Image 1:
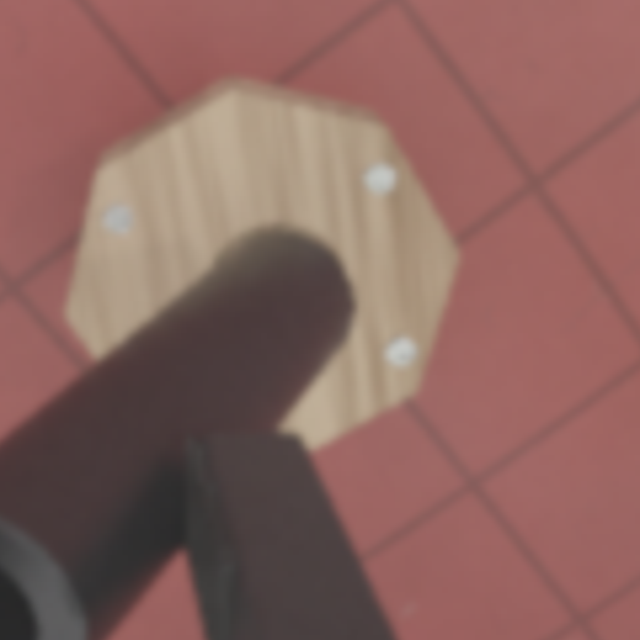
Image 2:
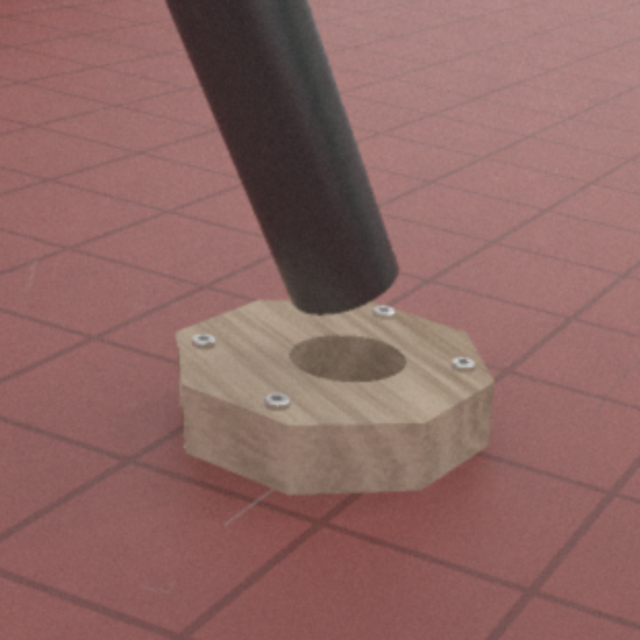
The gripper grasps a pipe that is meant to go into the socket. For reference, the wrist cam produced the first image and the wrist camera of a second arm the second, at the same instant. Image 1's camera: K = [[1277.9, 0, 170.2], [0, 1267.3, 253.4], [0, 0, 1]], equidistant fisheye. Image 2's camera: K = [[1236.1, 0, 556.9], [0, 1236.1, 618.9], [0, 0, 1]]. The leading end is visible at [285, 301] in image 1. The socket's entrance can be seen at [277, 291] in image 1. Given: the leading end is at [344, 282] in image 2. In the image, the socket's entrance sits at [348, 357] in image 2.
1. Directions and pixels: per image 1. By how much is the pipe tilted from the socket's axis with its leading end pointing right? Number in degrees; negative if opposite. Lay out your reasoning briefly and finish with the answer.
Leading end at [285, 301]
50 mm back along its center line: [169, 419]
If it were straight, that would be at [310, 423]
The difference has a component of 139.1 px left
At about 7.4 px/mm, that's 139.1 / 7.4 = 18.8 mm
Its back end leans asin(18.8 / 50) = 22° that way, so its leading end points right
Final answer: 22

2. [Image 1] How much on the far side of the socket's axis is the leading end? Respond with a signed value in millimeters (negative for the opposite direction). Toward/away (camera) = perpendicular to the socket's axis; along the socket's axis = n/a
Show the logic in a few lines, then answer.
Image 1: leading end at [285, 301], socket at [277, 291]
Image 2: leading end at [344, 282], socket at [348, 357]
Let g be the gap along the axis, d the offset away from image 1's camera, and s the offset to the right in image 1
s ≈ 1.0 mm
In image 1 it looks 1.9 mm out along the axis: 0.33 g + 0.94 d - 0.01 s = 1.9
In image 2 it looks 16.4 mm out along the axis: 0.92 g - 0.33 d + 0.22 s = 16.4
Solving: g = 16.3 mm, d = -3.7 mm
Final answer: -3.7

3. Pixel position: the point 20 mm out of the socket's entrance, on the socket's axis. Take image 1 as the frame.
[284, 329]

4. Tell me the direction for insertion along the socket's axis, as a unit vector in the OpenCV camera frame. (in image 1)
[0.02, -0.29, 0.96]

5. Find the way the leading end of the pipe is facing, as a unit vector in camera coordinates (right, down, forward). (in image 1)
[0.39, -0.29, 0.87]

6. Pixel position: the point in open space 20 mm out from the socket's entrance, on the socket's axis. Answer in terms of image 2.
[350, 272]

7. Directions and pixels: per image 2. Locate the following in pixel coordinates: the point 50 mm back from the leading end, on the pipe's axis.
[260, 59]

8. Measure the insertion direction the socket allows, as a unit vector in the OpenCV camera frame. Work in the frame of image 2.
[-0.12, 0.82, 0.56]

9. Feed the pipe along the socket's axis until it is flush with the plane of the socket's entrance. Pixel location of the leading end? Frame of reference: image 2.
[343, 351]

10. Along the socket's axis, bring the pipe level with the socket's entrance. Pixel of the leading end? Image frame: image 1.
[279, 272]

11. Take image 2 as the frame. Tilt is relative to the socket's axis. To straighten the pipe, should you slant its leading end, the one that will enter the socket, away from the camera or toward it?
toward
